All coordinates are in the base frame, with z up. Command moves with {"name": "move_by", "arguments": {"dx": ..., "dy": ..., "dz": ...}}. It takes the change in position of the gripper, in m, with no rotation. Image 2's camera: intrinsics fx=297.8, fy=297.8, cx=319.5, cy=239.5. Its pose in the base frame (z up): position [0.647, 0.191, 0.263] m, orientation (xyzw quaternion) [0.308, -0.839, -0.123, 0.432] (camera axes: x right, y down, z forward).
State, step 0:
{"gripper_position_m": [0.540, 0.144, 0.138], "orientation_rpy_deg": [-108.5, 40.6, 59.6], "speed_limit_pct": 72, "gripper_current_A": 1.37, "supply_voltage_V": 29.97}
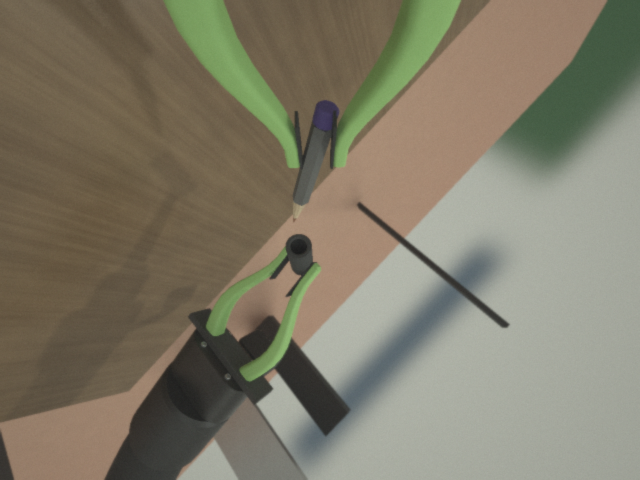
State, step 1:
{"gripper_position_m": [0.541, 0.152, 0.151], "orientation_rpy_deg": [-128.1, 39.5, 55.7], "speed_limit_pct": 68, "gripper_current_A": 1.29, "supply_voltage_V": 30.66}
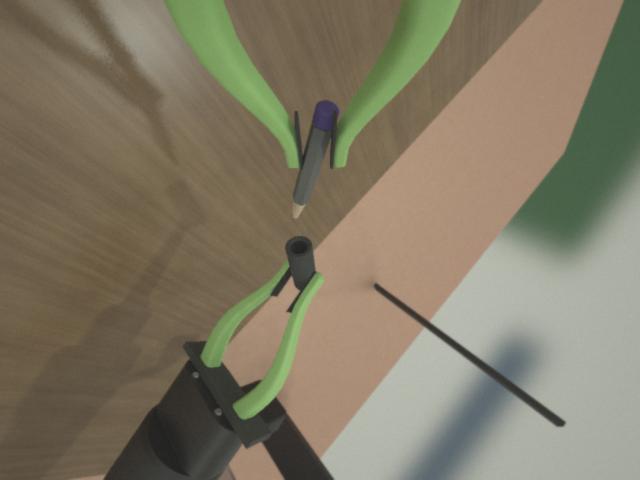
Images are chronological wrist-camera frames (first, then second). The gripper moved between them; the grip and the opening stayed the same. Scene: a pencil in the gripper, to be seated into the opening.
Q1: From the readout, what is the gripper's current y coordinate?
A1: 0.152

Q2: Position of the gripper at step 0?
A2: [0.540, 0.144, 0.138]
